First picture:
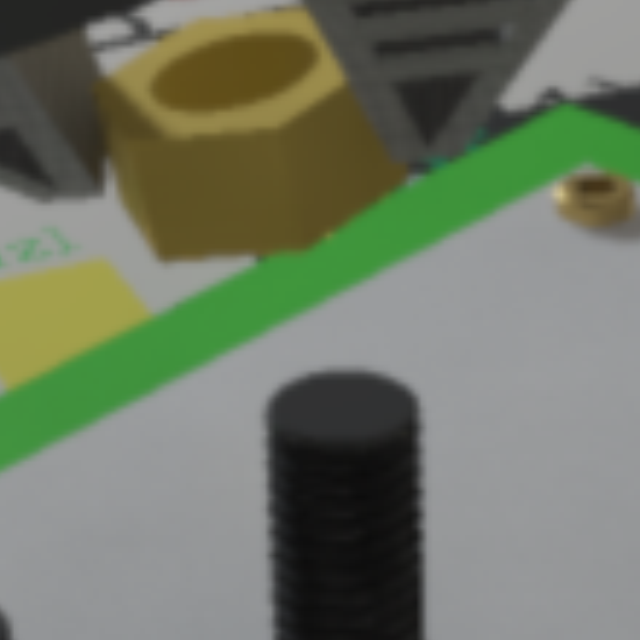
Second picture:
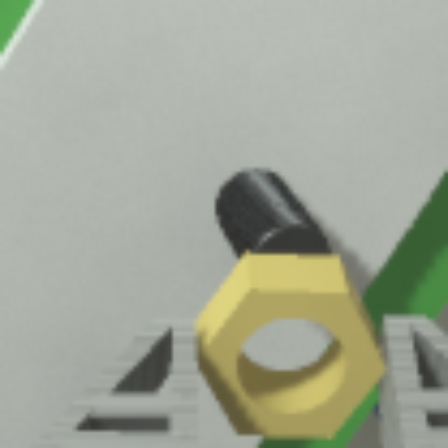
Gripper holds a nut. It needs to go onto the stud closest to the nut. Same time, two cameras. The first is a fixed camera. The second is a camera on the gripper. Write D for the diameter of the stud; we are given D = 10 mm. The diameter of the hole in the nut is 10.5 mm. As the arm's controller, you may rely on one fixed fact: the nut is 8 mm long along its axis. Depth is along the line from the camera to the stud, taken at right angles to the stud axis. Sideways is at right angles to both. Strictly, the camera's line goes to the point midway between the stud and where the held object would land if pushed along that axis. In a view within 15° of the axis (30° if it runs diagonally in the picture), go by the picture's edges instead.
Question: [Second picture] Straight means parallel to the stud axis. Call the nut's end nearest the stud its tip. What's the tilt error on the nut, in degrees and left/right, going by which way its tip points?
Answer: 9.9° right

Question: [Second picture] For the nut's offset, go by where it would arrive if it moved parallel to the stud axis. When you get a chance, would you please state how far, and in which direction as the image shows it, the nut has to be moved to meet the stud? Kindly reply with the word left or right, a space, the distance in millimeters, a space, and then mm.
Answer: right 3.9 mm

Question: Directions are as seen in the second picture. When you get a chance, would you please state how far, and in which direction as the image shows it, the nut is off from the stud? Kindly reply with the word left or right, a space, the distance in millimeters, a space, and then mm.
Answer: left 3.9 mm
